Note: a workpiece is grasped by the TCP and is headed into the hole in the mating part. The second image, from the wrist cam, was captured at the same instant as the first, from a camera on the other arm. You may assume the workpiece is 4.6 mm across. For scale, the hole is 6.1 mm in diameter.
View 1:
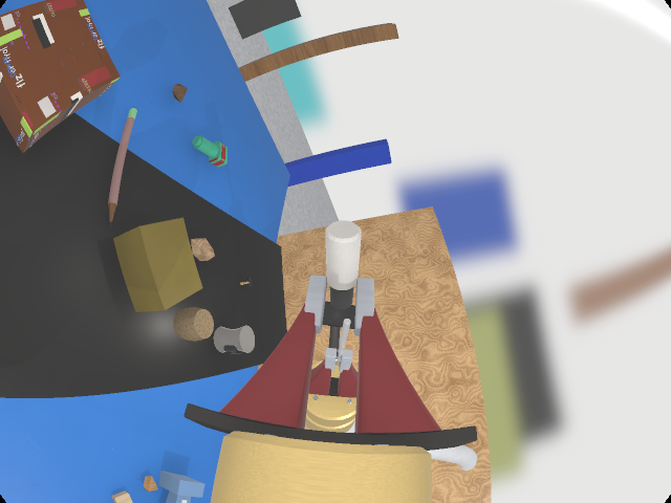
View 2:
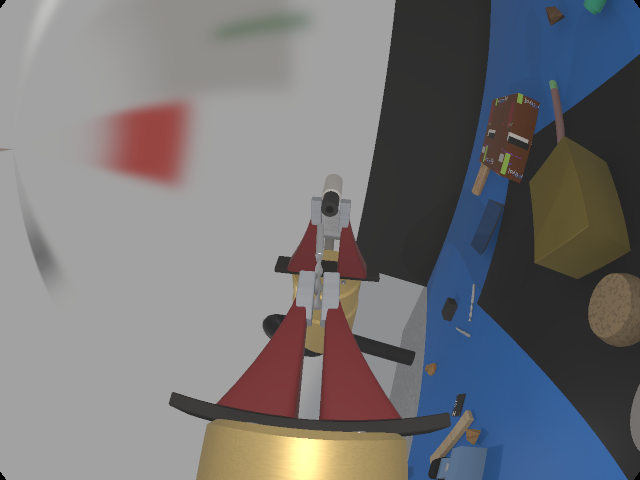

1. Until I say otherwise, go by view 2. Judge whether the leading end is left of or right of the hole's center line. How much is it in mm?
4.2 mm left
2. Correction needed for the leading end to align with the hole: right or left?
Right
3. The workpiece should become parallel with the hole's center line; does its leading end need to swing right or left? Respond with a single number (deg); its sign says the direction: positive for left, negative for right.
-5
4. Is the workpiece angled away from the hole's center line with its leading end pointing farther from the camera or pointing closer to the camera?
Closer
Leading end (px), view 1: [347, 320]
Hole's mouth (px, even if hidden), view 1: [341, 300]
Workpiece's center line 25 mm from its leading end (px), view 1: [342, 340]
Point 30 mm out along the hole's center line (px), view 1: [340, 327]
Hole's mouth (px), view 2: [329, 209]
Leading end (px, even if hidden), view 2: [320, 225]
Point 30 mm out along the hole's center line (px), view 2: [325, 233]
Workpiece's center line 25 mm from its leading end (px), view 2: [319, 251]
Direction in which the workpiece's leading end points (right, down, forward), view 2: [0.02, -0.66, 0.75]
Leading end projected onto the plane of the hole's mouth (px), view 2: [323, 209]
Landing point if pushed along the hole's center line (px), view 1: [348, 301]
